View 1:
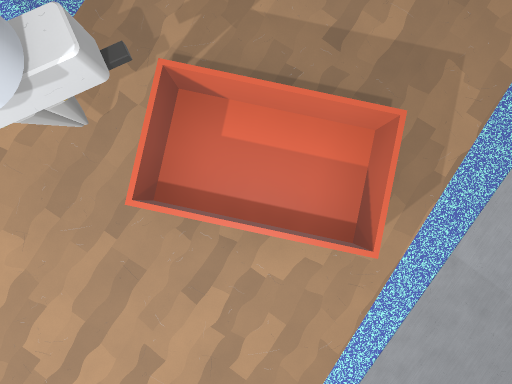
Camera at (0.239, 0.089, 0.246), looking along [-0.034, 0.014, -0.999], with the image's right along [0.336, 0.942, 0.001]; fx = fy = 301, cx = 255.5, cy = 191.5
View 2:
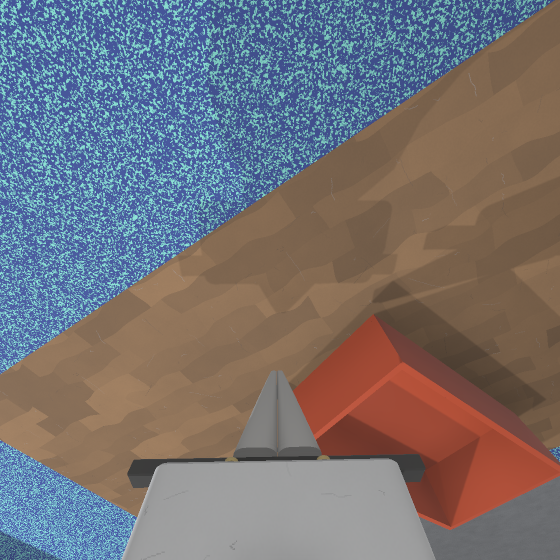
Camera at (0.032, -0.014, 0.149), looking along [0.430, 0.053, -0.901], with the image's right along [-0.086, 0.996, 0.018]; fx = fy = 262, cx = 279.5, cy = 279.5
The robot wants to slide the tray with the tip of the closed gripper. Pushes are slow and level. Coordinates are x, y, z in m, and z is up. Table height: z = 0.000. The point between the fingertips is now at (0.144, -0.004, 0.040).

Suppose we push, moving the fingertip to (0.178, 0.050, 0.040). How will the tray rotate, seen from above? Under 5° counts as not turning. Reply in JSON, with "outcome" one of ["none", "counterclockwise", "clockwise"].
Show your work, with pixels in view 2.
The push goes from (276, 376) to (358, 420).
In view 2, it goes mostly right.
The center of mass is at (411, 424). Projected to the push's height, it's at (427, 456).
The push's line passes through the center of mass.
Pushing right, through the center of mass, slides it with almost no turn.
Answer: {"outcome": "none"}
